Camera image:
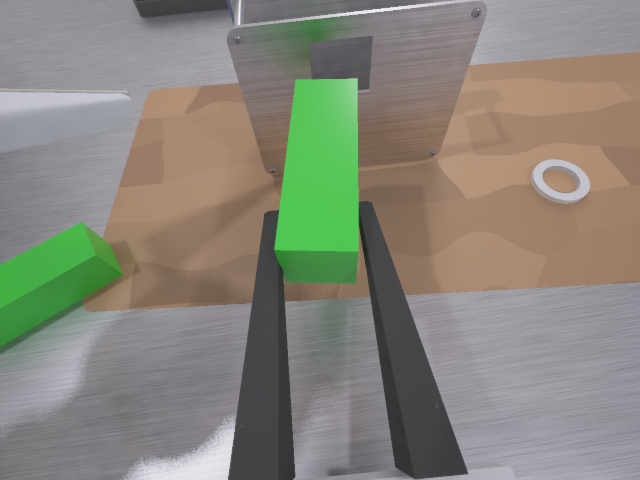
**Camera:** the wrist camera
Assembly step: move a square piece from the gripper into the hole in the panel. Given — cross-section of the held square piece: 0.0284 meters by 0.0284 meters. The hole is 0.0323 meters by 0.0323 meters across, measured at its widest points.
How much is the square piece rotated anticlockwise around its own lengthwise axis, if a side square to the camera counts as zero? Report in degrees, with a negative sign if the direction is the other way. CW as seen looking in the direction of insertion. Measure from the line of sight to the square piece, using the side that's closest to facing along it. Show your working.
Across its tip, its midline runs from (298, 105) to (356, 104)
Square to the camera, that would run from (298, 103) to (356, 106)
So it's rolled about 5° anticlockwise
=> +5

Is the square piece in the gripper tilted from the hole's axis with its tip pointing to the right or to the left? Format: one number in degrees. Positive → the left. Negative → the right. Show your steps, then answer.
Tip at (327, 104)
50 mm back along its center line: (323, 184)
If it were straight, that would be at (338, 184)
The difference has a component of 15.7 px to the left
At about 2.35 px/mm, that's 15.7 / 2.35 = 6.7 mm
Its back end leans asin(6.7 / 50) = 8° that way, so its tip points to the right
=> -8

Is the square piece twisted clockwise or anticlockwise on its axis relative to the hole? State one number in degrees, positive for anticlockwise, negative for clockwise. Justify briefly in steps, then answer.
Across its tip, its midline runs from (298, 105) to (356, 104)
Matched to the hole, that would run from (298, 105) to (356, 104)
So it's rolled about 0°
=> 0

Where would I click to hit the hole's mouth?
(341, 69)

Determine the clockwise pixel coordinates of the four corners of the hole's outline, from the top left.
(308, 42), (373, 35), (369, 91), (313, 98)

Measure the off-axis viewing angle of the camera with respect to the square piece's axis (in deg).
40

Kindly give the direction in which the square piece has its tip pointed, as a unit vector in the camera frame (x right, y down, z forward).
[0.05, -0.87, 0.49]

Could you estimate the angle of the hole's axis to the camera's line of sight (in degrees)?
35

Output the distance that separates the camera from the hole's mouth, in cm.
20.7 cm

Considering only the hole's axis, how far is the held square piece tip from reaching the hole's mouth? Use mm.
26.7 mm

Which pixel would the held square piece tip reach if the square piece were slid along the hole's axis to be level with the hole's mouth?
(322, 70)

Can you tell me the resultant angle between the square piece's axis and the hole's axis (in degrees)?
8
